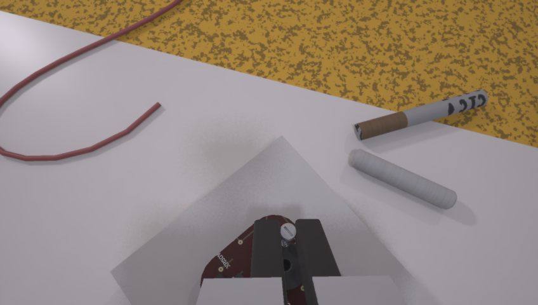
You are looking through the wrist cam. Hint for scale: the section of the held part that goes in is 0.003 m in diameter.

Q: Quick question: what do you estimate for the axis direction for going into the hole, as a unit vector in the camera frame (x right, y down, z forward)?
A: [-0.01, 0.33, 0.94]

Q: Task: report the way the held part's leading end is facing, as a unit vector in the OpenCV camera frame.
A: [-0.02, 0.48, 0.88]

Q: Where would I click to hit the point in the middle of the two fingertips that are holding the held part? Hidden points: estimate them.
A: [286, 230]

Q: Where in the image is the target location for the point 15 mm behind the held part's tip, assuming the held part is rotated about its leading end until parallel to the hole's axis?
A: [287, 239]

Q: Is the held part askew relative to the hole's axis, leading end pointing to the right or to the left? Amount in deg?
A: Left, 1 deg

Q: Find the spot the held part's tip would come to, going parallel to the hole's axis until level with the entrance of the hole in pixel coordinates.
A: [284, 243]

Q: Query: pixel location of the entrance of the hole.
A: [285, 265]

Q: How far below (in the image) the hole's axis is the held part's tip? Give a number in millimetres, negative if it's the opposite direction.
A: -7.6

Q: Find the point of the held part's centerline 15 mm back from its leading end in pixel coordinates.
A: [288, 231]

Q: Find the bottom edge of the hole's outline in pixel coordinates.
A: [285, 270]

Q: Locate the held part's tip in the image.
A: [285, 243]

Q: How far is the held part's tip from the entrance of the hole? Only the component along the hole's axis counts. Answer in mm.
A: Unclear when looking along the axis: roughly 0 to 6 mm. A side view would help.

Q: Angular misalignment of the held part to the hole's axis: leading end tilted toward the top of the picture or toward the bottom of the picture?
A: Down

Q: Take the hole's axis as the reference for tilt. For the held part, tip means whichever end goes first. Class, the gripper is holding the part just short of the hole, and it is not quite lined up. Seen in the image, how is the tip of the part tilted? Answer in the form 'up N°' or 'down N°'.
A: down 9°
